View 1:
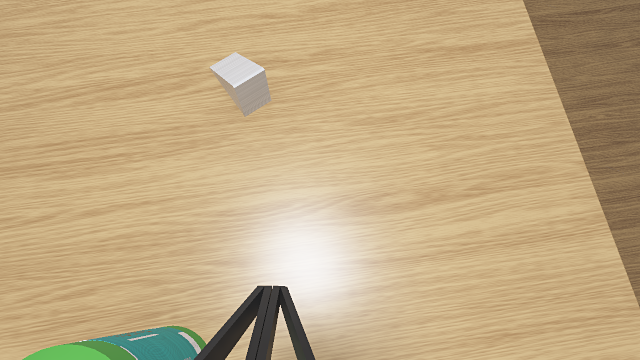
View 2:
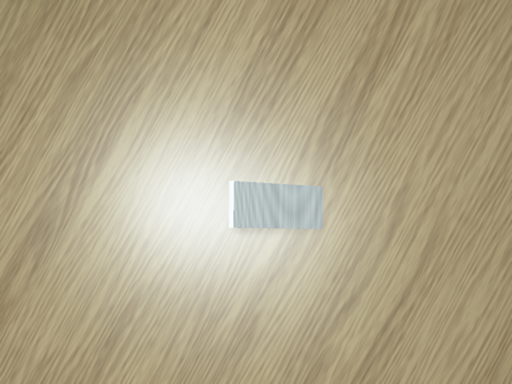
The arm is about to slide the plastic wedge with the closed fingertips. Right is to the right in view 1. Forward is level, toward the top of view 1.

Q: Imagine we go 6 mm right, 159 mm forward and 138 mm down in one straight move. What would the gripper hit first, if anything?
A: Nothing
